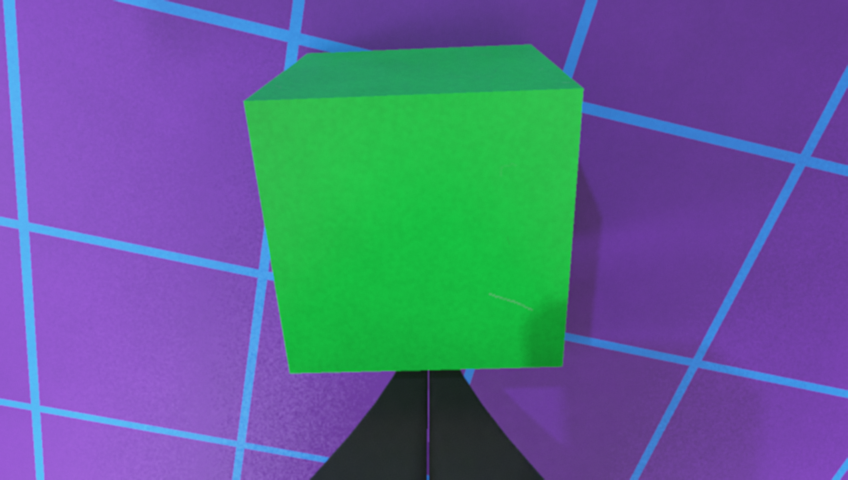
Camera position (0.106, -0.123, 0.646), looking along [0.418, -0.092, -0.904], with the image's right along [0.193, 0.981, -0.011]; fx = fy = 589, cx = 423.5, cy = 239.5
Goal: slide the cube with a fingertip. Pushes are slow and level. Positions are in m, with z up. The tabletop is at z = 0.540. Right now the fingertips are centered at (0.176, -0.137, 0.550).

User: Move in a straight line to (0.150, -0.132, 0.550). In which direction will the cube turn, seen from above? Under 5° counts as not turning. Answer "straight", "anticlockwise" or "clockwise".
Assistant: straight

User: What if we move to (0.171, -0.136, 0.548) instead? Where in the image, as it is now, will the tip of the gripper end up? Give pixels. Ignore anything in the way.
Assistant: (431, 331)
